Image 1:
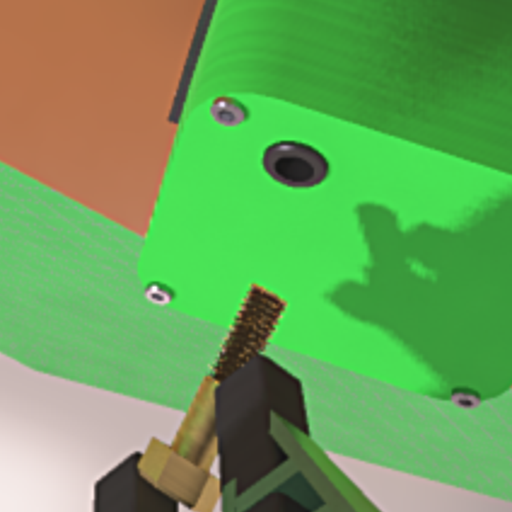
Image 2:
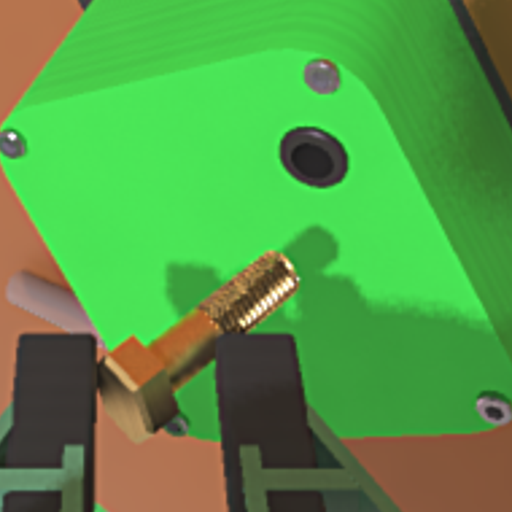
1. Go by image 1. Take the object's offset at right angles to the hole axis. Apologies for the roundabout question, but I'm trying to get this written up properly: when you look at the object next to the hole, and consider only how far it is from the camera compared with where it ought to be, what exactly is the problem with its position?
It's too close to the camera

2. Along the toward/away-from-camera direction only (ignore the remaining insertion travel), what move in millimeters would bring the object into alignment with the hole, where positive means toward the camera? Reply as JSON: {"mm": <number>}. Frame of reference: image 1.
{"mm": -1.7}

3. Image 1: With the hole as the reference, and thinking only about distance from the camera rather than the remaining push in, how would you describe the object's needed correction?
Further from the camera

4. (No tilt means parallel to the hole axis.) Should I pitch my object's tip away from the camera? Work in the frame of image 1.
Yes.

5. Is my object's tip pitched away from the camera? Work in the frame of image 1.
No.

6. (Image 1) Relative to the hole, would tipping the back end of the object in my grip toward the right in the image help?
Yes
